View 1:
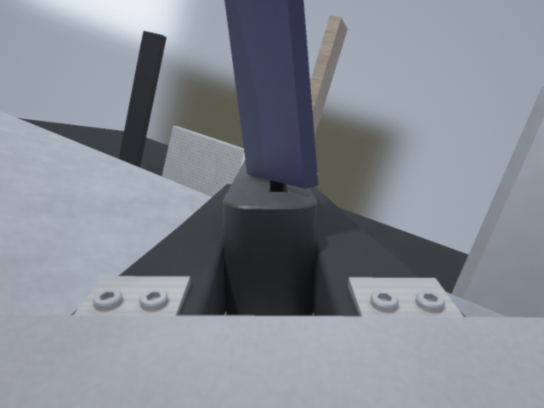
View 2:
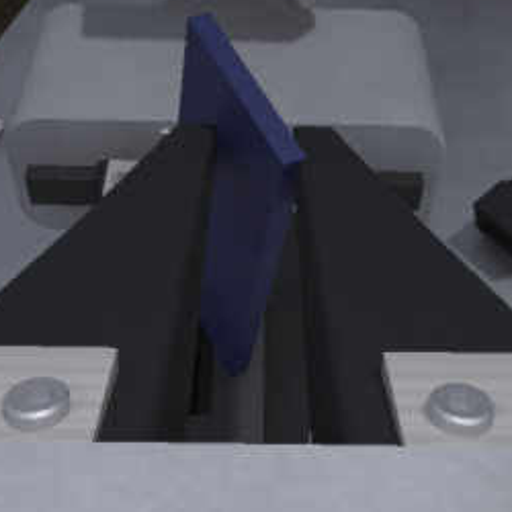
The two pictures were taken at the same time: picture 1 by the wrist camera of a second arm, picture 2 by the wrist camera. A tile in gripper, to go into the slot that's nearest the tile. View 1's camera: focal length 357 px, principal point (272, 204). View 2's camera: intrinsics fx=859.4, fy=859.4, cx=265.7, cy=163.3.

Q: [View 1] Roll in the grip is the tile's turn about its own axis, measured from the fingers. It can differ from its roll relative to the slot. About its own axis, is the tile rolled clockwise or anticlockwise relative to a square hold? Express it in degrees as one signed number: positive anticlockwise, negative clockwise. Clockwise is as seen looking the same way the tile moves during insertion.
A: 28
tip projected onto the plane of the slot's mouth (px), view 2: (205, 313)
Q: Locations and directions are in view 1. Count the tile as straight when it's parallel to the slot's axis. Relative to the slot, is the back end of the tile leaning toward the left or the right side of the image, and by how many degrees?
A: Toward the left side, 7 degrees
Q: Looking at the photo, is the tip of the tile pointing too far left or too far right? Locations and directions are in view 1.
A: It's pointing too far right.
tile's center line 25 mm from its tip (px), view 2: (215, 251)
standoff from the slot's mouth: 1.5 mm
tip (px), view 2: (204, 310)
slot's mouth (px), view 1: (277, 180)
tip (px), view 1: (277, 179)
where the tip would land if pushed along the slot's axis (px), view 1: (277, 184)
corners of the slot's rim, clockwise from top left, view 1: (269, 171), (283, 171), (287, 192), (269, 192)
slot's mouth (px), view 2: (203, 340)
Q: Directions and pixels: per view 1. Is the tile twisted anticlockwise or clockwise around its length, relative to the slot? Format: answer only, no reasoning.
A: anticlockwise
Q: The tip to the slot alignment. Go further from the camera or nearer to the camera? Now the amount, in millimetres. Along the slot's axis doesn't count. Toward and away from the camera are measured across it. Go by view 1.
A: 6.8 mm further
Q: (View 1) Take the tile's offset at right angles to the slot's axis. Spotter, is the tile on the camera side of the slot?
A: Yes
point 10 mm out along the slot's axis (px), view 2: (202, 318)
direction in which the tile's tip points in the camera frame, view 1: [0.11, 0.96, 0.25]
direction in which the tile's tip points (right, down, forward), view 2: [-0.14, 0.62, 0.77]
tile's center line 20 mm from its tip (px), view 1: (270, 109)
